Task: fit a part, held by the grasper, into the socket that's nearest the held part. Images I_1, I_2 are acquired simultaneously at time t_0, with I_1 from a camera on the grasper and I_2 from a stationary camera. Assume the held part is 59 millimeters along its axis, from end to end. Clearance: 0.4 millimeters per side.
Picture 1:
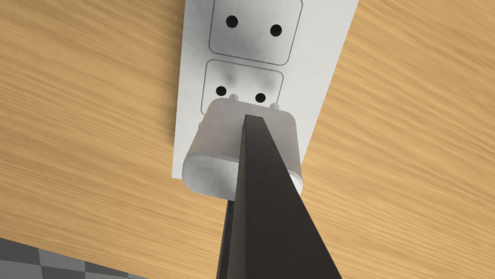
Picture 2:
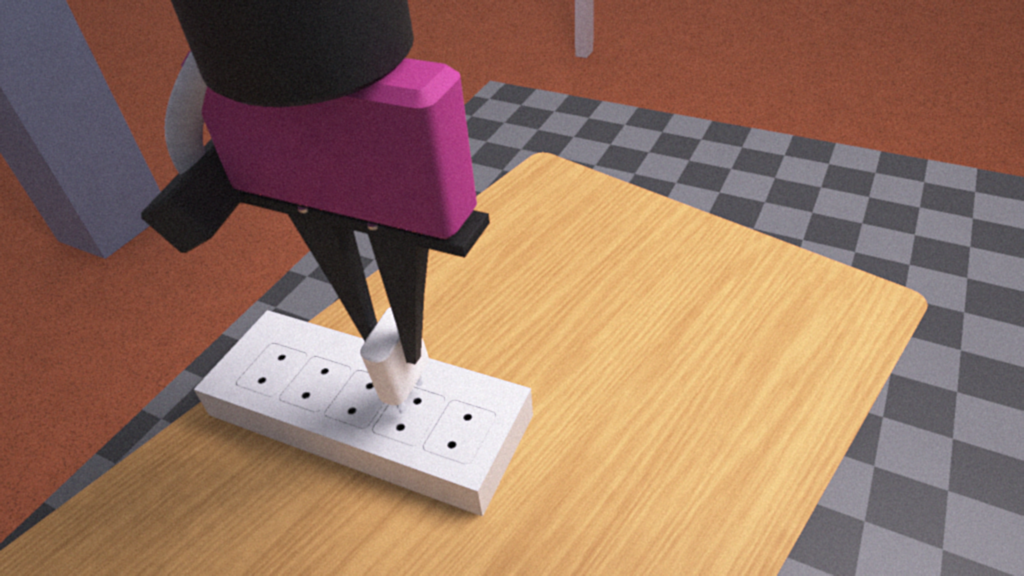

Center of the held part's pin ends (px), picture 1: [254, 102]
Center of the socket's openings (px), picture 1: [240, 94]
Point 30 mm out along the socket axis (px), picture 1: [240, 124]
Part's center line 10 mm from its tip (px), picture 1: [252, 111]
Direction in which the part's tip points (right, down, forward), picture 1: [0.09, -0.52, 0.85]
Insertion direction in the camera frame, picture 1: [-0.01, -0.52, 0.85]
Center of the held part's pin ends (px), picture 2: [411, 397]
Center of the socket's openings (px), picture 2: [409, 414]
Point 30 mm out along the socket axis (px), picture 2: [399, 379]
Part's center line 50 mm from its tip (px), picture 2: [391, 342]
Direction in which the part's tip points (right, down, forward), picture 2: [0.10, 0.65, 0.75]
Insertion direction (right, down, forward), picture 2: [0.07, 0.72, 0.69]
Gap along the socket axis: 7.5 mm
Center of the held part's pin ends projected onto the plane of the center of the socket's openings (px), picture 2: [413, 405]
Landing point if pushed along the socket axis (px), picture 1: [253, 95]
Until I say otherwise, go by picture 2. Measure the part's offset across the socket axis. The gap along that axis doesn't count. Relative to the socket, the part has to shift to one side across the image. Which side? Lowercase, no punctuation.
left
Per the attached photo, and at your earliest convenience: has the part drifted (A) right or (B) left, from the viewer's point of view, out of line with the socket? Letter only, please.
A
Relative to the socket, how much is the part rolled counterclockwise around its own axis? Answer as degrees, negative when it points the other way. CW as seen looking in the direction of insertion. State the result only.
-1
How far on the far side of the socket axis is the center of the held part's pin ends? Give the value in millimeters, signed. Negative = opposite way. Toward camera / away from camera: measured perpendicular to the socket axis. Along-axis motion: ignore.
4.9
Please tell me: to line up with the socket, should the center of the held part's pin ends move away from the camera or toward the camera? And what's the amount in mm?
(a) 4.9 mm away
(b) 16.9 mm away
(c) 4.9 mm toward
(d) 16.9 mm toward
c
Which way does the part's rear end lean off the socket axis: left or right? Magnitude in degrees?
Left, 3°
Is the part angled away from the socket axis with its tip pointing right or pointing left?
Right
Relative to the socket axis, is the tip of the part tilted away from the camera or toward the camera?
Away
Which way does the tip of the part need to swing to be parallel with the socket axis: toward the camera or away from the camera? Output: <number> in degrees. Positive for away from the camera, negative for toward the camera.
-5
